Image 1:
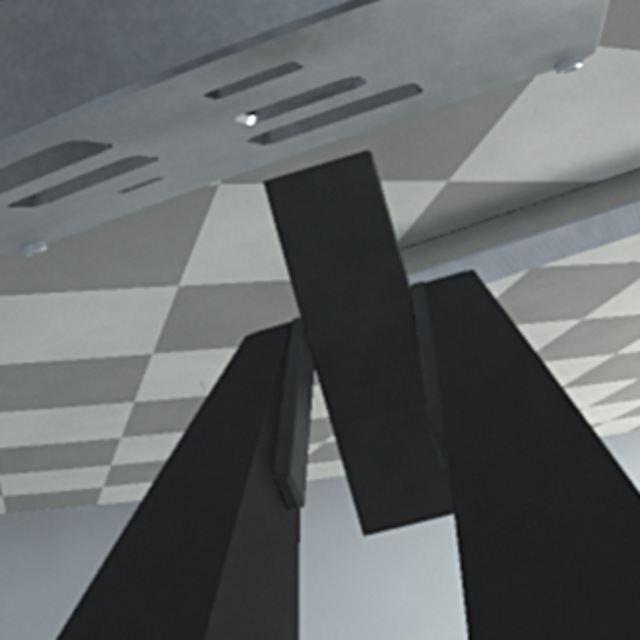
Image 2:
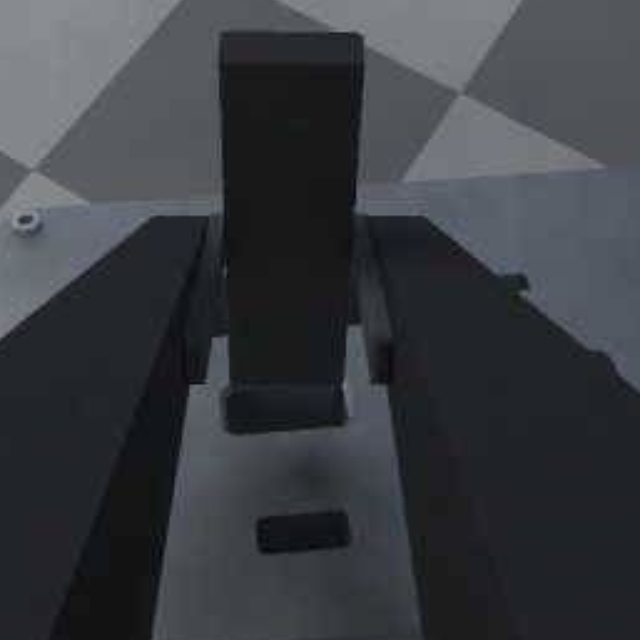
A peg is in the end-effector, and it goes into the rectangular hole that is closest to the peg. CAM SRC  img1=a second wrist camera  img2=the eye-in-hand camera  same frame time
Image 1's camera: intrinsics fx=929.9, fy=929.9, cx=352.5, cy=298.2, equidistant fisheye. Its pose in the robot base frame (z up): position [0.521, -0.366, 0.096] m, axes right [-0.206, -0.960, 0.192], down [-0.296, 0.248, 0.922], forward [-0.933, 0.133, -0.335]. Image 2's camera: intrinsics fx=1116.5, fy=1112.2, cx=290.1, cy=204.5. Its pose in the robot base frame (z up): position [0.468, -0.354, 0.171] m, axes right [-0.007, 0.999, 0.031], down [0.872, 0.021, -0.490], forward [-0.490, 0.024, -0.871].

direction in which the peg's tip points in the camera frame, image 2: [-0.01, 0.76, 0.65]
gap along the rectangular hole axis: 9 mm
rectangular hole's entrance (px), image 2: [286, 404]
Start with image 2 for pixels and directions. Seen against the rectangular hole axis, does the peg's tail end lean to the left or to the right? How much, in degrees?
1° right
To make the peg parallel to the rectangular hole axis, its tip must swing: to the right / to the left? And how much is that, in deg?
1° right
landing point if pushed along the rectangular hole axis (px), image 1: [297, 98]
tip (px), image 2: [286, 367]
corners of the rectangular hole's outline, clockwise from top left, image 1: [237, 117], [351, 77], [363, 84], [255, 122]
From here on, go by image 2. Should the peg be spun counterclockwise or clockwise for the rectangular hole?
Counterclockwise
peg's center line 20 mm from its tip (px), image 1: [361, 319]
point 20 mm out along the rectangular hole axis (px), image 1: [346, 247]
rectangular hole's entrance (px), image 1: [301, 100]
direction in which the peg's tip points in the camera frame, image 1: [-0.27, -0.96, -0.01]
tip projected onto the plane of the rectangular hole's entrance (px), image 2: [287, 417]
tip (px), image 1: [318, 167]
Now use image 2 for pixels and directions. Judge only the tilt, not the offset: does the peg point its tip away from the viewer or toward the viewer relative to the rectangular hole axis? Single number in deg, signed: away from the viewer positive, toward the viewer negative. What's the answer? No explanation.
1
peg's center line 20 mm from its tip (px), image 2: [288, 249]
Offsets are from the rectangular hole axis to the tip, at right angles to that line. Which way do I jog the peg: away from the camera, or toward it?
away
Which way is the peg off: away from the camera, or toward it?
toward
